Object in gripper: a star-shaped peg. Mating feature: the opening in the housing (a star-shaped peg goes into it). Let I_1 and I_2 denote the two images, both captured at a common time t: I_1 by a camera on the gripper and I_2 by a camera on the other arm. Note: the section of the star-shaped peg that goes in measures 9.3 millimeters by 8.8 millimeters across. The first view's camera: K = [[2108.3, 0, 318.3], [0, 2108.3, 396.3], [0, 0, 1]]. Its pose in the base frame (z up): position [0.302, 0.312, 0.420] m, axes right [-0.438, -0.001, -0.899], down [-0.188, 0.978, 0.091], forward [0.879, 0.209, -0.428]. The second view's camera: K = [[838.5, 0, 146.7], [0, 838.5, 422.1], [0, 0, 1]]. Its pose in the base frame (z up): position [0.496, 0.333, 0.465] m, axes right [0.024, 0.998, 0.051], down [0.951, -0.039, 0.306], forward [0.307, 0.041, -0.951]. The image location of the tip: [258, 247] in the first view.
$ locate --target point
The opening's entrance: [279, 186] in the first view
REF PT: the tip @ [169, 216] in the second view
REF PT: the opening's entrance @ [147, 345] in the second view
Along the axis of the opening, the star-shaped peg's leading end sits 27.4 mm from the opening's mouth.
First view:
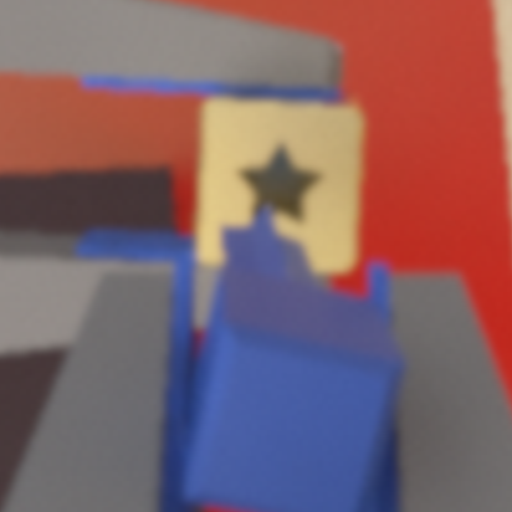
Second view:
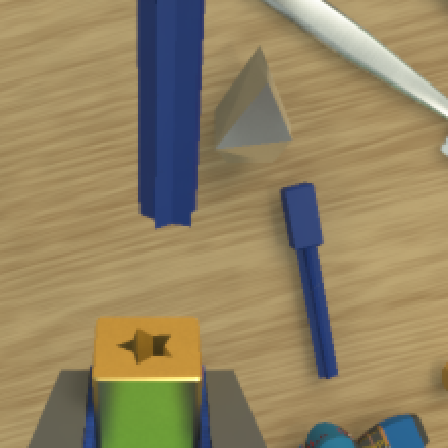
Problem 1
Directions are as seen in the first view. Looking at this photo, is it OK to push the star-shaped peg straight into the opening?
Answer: No. Swing the star-shaped peg's tail end 2.2° to the left, pivoting on its tip. Turn it 10.1° anticlockwise, as seen from its tail end. Move the star-shaped peg 2 mm to the right and 3 mm toward the top of the picture. Then guide it straight in.
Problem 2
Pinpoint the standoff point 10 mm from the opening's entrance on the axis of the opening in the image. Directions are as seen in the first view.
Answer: [279, 196]
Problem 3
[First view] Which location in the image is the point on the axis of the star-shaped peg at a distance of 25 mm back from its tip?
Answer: [265, 284]
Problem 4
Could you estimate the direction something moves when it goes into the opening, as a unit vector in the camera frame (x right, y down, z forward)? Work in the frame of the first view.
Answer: [-0.02, -0.21, 0.98]
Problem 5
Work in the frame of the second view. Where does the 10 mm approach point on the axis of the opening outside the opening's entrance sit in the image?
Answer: [147, 300]
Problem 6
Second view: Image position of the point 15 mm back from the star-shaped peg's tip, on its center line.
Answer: [170, 122]
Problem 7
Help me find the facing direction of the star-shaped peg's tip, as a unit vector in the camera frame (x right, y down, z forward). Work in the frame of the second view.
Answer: [0.00, 0.76, 0.65]
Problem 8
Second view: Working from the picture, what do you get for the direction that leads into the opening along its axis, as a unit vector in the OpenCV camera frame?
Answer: [0.00, 0.73, 0.68]
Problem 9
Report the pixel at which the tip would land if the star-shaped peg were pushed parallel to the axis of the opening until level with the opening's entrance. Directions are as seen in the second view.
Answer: [166, 352]
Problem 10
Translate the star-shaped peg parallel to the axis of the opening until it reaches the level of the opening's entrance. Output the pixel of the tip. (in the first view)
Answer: [261, 215]
